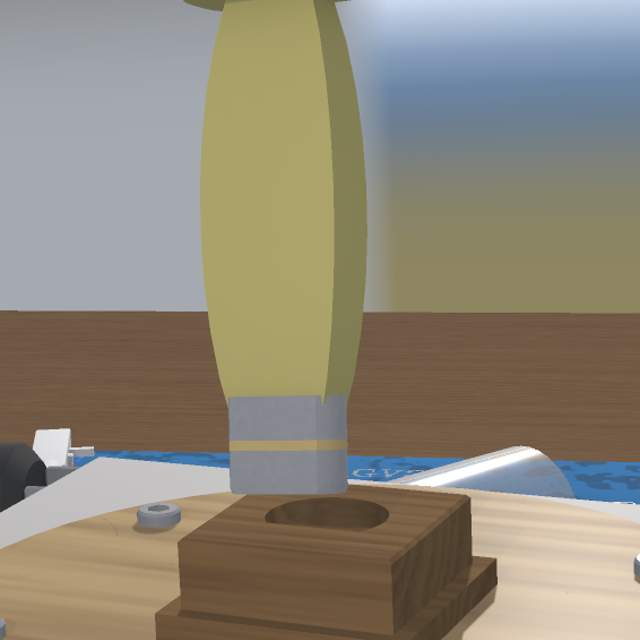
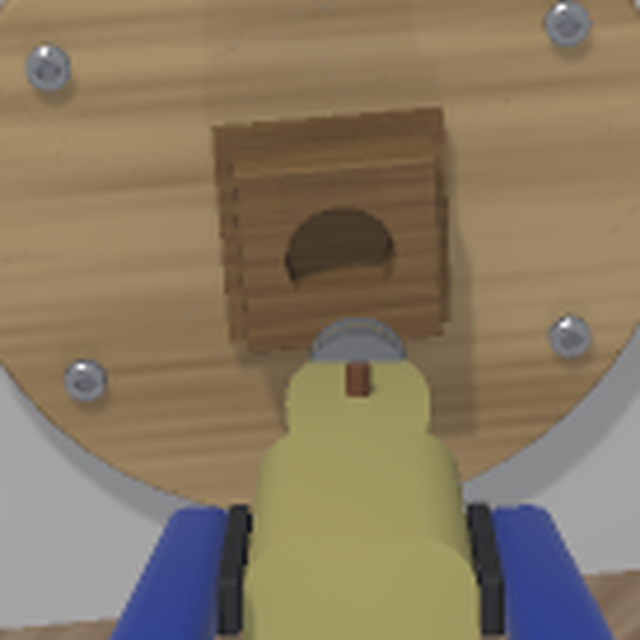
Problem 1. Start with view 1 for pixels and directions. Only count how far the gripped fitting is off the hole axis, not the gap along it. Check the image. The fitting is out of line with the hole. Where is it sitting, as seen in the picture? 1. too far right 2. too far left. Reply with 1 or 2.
2
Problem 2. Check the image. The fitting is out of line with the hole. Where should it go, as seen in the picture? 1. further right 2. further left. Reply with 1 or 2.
1
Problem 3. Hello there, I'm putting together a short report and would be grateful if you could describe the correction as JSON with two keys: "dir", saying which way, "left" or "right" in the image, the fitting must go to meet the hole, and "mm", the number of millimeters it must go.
{"dir": "right", "mm": 3.7}
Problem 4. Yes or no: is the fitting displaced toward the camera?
Yes
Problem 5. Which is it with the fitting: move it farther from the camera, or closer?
Move it farther from the camera, 10.4 mm.
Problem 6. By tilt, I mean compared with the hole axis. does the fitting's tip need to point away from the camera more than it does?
yes
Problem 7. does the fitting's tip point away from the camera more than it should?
no
